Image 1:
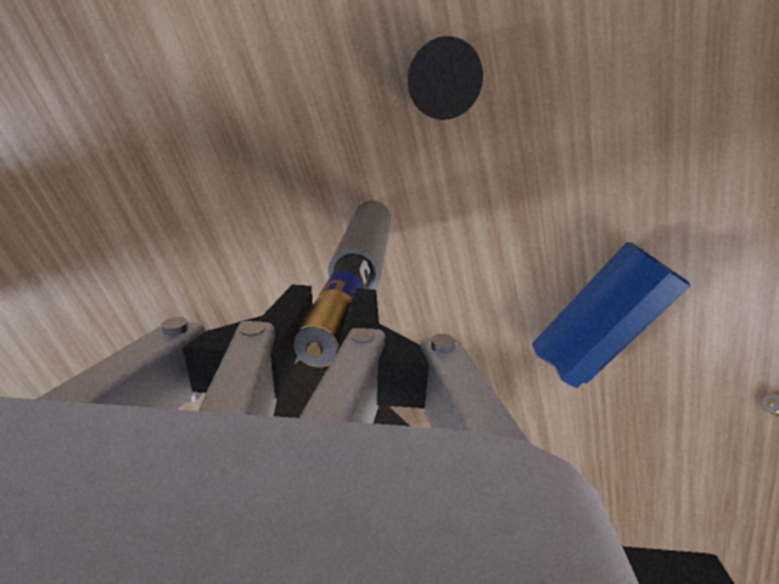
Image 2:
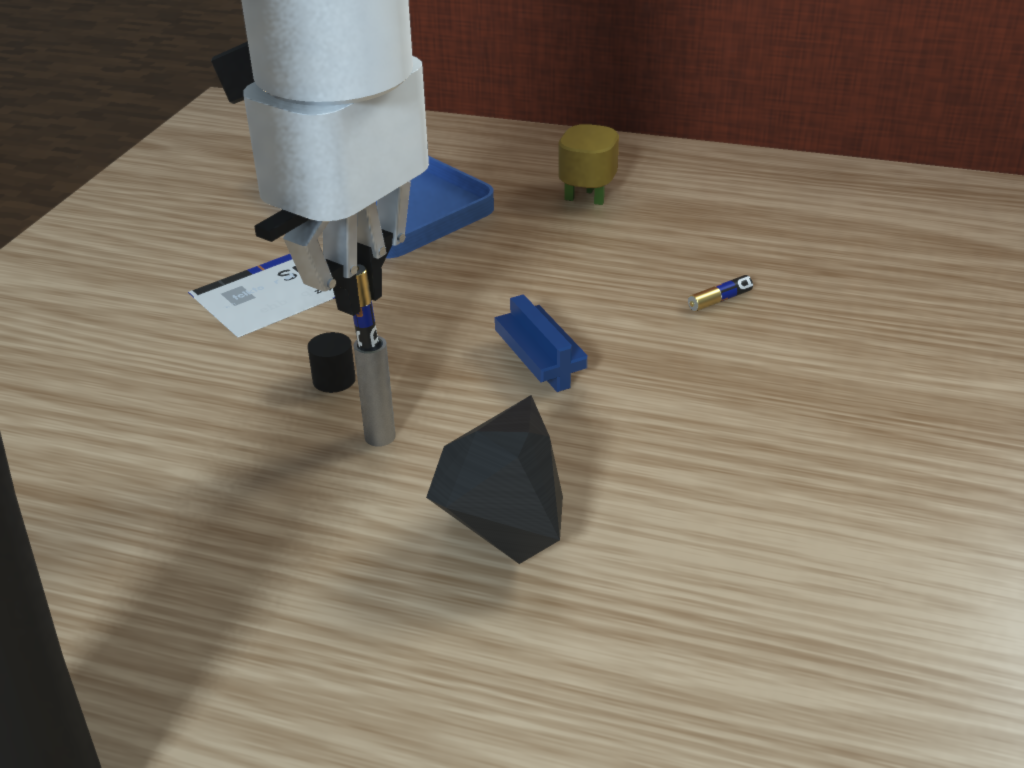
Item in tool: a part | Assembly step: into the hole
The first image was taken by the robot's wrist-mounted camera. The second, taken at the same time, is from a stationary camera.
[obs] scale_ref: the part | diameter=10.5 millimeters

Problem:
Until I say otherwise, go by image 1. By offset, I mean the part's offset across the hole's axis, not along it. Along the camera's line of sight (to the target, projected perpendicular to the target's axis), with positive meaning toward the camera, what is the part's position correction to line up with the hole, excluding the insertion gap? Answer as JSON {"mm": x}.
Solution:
{"mm": -1}
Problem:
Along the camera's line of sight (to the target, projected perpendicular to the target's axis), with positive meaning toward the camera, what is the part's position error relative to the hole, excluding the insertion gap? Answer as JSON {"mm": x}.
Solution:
{"mm": 1}
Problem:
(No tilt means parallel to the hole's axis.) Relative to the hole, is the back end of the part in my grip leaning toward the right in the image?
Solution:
No
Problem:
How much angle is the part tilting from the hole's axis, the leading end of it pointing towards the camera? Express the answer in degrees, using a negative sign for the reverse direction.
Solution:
0
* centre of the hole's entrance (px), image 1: (354, 273)
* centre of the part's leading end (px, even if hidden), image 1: (353, 270)
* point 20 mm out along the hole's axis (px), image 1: (344, 303)
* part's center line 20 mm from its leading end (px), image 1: (339, 298)
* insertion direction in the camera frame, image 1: [0.06, -0.44, 0.90]
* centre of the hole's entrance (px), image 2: (369, 344)
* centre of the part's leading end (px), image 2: (368, 343)
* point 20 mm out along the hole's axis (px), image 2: (366, 310)
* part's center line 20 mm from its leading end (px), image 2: (362, 310)
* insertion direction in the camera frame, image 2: [0.02, 0.80, 0.59]
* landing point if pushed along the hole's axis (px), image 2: (368, 343)
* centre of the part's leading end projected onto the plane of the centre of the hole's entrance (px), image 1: (353, 270)
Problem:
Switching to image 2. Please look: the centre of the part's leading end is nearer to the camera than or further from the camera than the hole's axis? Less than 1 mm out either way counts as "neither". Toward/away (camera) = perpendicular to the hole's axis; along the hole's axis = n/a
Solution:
neither
